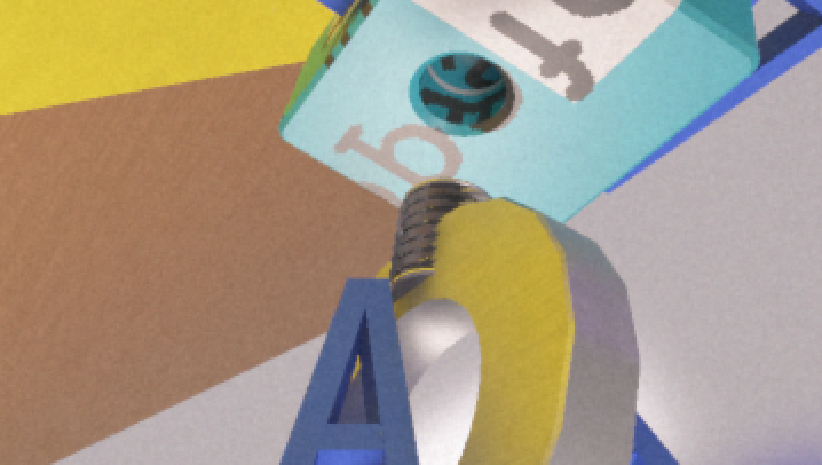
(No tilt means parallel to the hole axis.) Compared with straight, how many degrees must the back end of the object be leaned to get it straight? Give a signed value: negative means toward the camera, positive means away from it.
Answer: -5.8°

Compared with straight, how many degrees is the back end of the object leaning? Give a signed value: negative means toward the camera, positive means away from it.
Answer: +5.8°

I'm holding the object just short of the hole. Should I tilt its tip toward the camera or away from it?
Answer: Away from the camera.

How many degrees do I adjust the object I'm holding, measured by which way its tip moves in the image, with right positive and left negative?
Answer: 3.3°

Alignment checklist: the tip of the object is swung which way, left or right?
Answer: left

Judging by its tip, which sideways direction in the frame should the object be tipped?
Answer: Right

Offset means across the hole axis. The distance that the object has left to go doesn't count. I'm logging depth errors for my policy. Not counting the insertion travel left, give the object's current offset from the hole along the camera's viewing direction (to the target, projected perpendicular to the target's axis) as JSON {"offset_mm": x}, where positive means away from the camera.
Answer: {"offset_mm": -1.7}

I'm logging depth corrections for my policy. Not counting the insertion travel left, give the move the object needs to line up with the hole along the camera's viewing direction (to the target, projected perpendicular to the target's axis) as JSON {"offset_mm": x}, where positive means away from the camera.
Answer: {"offset_mm": 1.7}

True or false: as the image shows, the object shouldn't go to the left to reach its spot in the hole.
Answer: False
